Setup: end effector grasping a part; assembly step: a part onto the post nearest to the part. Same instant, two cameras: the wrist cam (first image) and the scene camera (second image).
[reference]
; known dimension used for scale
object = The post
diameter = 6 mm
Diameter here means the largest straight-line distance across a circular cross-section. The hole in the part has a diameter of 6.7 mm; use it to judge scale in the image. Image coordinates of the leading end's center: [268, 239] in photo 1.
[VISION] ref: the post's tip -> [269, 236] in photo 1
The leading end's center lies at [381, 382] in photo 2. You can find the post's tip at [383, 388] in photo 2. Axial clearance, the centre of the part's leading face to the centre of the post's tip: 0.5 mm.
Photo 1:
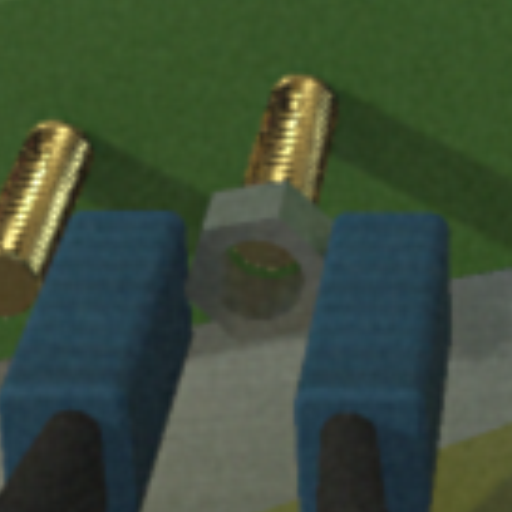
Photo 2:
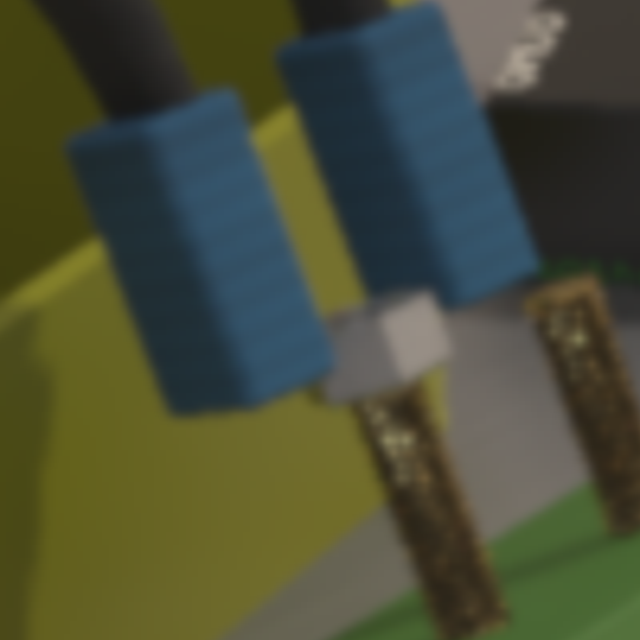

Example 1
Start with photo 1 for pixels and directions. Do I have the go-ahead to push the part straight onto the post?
Yes. It's lined up and straight, so push it straight on.
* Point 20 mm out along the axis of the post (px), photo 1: [223, 408]
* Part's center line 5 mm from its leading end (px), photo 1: [257, 279]
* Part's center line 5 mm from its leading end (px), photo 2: [356, 317]
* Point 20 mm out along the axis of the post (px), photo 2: [284, 126]
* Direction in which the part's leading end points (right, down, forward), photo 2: [0.32, 0.92, 0.23]
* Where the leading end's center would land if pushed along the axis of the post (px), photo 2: [383, 388]
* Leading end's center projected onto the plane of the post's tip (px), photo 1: [269, 236]
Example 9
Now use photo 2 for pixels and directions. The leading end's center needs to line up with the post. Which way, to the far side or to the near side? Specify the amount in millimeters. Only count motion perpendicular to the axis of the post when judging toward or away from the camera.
0.0 mm
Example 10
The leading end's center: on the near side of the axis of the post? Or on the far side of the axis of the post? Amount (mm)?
0.0 mm
